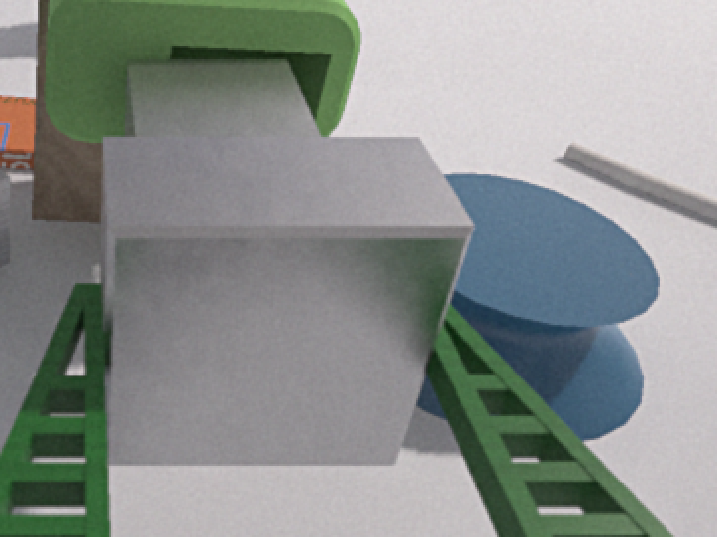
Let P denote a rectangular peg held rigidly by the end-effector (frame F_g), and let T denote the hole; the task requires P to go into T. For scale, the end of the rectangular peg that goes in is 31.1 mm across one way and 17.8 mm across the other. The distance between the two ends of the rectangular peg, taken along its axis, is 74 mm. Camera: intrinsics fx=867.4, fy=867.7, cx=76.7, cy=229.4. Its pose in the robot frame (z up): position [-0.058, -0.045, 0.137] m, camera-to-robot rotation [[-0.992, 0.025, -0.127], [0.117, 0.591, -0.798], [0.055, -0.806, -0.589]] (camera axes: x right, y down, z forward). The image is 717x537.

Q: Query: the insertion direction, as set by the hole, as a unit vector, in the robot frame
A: [-0.12, -0.99, 0.00]

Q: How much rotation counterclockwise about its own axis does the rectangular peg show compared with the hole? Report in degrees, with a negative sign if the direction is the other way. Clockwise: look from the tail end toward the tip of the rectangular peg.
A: 3

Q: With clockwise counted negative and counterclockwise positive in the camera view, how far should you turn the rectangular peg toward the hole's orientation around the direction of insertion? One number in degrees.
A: -3°

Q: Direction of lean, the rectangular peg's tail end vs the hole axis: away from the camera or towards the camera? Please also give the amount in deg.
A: 0°

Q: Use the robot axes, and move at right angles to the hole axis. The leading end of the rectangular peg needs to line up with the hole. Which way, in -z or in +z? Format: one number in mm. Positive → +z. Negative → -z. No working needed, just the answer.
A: 1

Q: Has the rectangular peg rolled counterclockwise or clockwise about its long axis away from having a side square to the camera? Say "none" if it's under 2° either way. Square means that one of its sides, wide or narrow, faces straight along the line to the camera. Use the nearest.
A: clockwise

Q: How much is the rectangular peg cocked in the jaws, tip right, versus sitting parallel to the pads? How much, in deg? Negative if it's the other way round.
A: 0

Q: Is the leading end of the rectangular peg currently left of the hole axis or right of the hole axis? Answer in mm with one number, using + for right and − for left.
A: -8

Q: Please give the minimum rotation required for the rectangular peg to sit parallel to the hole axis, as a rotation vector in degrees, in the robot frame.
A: [0, 0, 0]
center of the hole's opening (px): [244, 91]
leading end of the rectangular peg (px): [203, 100]
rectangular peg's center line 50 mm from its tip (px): [240, 252]
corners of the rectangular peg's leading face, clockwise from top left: [127, 59], [286, 59], [274, 139], [124, 139]
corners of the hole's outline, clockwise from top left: [172, 45], [331, 53], [311, 134], [161, 127]
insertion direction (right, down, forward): [0.00, -0.59, 0.81]
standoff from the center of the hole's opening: 2 mm
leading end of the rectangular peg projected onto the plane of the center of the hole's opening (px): [201, 95]
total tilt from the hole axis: 0°
